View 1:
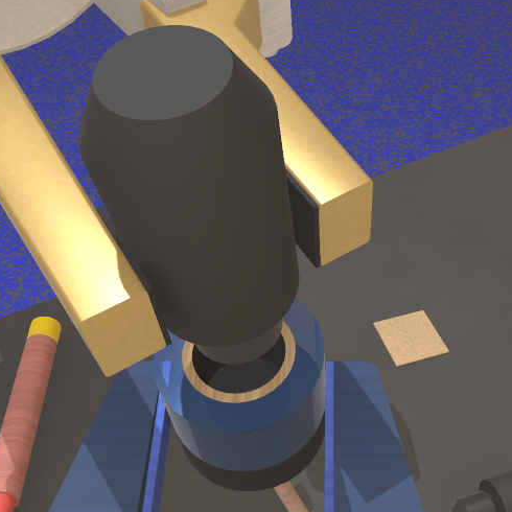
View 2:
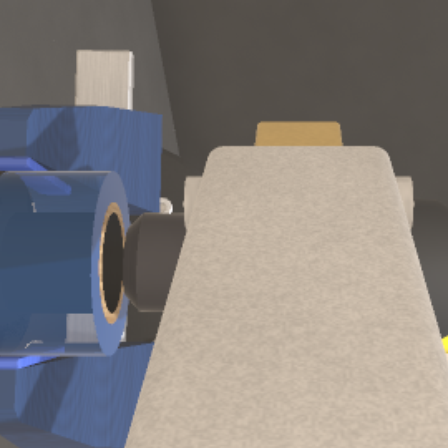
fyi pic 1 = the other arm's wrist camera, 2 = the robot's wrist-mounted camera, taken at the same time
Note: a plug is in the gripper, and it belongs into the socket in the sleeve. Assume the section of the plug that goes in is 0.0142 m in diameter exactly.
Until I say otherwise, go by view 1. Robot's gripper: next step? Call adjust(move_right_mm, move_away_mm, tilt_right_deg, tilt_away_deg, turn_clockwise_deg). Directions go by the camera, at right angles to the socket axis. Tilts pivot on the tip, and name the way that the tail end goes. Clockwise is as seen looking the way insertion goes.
adjust(-0.7, -2.4, 2, 3, 0)
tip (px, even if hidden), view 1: x=238, y=329
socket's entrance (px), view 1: x=238, y=351
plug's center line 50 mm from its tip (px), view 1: x=165, y=77
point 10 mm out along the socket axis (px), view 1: x=231, y=316
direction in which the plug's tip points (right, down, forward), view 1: [0.05, 0.55, 0.83]
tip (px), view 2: x=127, y=261
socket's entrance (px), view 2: x=113, y=262
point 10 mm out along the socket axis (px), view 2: x=181, y=262
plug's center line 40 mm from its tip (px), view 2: x=405, y=269
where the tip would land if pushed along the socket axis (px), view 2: x=109, y=261
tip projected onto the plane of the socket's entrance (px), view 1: x=240, y=338
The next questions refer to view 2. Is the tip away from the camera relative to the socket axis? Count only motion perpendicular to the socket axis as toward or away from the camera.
no
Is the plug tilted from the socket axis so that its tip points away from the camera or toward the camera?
toward
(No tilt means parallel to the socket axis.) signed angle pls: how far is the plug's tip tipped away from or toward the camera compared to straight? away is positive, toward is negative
-4°
